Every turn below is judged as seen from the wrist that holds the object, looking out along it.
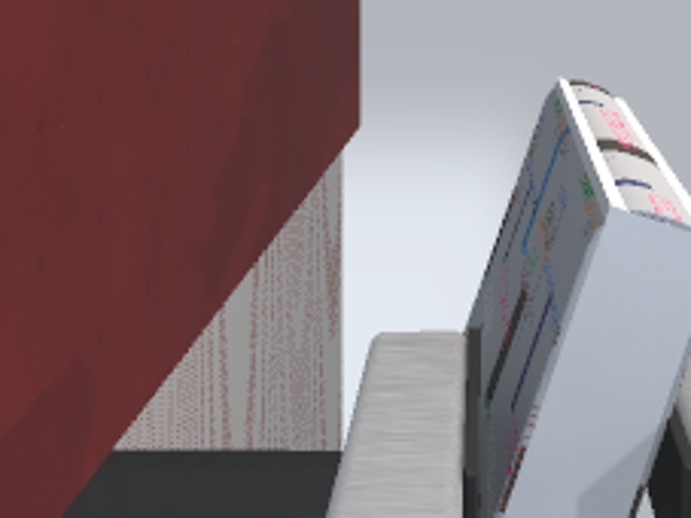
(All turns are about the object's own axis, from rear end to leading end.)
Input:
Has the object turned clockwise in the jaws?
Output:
Yes
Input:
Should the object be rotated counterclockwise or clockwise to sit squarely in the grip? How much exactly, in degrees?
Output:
19° counterclockwise
